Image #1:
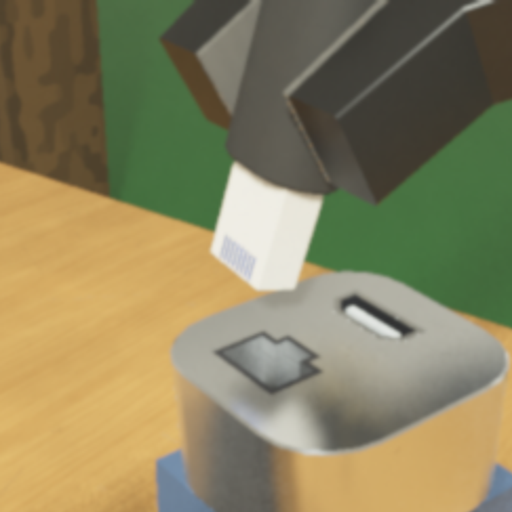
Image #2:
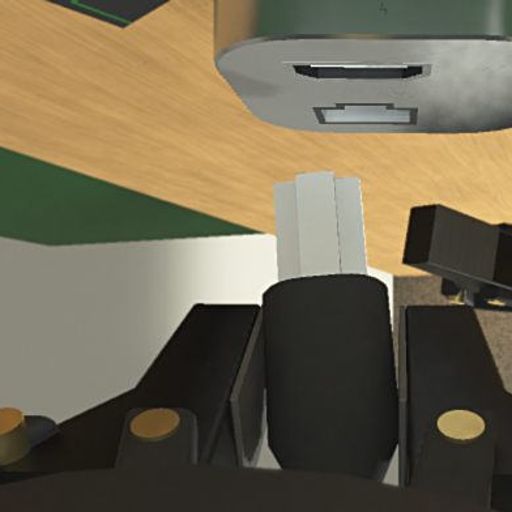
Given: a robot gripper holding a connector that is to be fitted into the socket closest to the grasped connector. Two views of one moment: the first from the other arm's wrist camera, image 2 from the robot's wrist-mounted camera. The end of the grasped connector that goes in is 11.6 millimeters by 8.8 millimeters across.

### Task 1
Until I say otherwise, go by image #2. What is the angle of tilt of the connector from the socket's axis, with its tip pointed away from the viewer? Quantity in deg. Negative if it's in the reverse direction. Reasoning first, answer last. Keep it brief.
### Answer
If it were straight, the connector would be seen about 82° from end-on
It's seen about 63° from end-on
Its back end leans 82 - 63 = 19° toward the viewer, so its tip points away from the viewer
Answer: 19
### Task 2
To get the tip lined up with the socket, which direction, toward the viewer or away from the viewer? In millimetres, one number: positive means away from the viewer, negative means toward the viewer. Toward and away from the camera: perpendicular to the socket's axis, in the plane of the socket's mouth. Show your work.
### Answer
Image #2: tip at [318, 189], socket at [366, 116]
Image #1: tip at [251, 271], socket at [267, 361]
Let g be the gap along the axis, d the offset away from image #2's camera, and s the offset to the right in image #2
s ≈ -6.7 mm
In image #2 it looks 10.0 mm out along the axis: 0.97 g + 0.24 d + 0.01 s = 10.0
In image #1 it looks -1.6 mm across the axis (right is positive): -0.86 d + 0.51 s = -1.6
Solving: g = 10.9 mm, d = -2.1 mm
Answer: 2.1
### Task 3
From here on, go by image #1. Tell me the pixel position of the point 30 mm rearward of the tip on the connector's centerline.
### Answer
[313, 57]
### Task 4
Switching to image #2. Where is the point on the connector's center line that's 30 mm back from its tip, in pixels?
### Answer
[332, 401]
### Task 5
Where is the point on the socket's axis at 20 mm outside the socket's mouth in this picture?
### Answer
[366, 256]
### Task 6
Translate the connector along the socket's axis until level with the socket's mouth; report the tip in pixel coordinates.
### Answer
[319, 111]
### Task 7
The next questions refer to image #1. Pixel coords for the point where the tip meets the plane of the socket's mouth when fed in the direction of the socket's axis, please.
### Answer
[255, 337]
